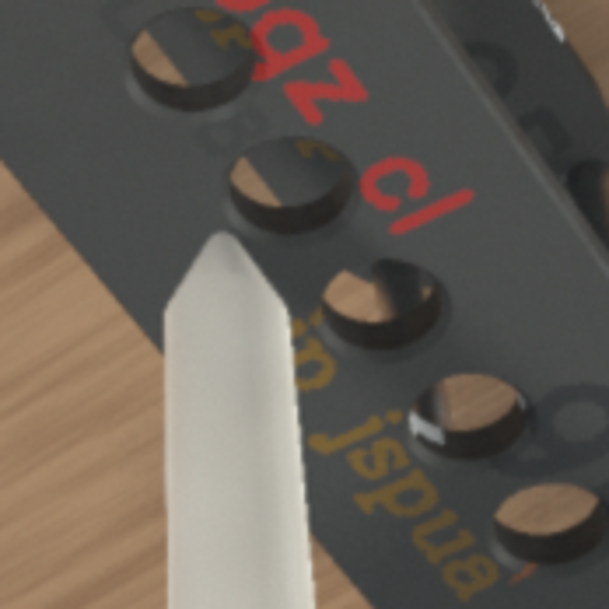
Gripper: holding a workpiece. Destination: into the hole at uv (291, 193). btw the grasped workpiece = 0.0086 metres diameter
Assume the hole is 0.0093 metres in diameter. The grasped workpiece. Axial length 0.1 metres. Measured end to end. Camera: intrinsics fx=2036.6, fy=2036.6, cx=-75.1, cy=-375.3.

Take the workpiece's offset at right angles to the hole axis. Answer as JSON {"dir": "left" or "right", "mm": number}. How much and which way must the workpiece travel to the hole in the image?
{"dir": "right", "mm": 5.5}
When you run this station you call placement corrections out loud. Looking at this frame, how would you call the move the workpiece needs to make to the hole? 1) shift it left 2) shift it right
2
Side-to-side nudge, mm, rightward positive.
5.5 mm
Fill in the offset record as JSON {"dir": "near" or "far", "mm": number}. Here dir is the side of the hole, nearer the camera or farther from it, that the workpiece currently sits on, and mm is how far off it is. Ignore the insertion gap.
{"dir": "near", "mm": 2.6}
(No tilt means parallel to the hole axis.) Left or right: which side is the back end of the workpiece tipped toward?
Left
